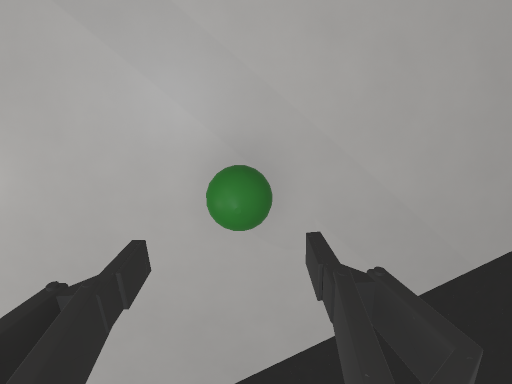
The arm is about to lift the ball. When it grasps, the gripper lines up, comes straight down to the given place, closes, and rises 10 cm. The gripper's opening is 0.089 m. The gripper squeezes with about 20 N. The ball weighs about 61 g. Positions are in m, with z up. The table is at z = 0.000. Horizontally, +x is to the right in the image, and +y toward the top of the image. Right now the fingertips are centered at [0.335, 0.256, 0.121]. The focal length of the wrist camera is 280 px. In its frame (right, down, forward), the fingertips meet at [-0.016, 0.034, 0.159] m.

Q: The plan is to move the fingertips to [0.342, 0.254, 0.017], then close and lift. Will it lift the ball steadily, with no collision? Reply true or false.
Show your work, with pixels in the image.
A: Open fingertips: [195, 196] and [292, 192]
Their height above the table: 0.017 m
Way in: clear.
The fingers overlap it by 0.041 m from their tips.
Width at the pads: 0.057 m
Once gripped, the pads press on it head-on.
Weight: about 61 g
Center of mass: [239, 198], 0.001 m horizontally from the middle of where it's gripped
The pads can hold that.
Answer: true

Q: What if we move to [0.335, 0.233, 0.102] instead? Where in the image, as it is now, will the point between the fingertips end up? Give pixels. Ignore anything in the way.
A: [230, 267]

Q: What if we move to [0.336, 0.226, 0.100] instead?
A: [232, 273]

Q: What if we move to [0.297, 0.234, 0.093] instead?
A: [175, 259]

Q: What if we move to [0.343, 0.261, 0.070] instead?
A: [242, 209]

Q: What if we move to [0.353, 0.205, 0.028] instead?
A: [255, 247]

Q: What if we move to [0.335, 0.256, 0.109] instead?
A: [228, 241]

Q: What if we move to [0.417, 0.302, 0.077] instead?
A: [353, 155]

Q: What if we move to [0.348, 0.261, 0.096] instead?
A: [250, 224]
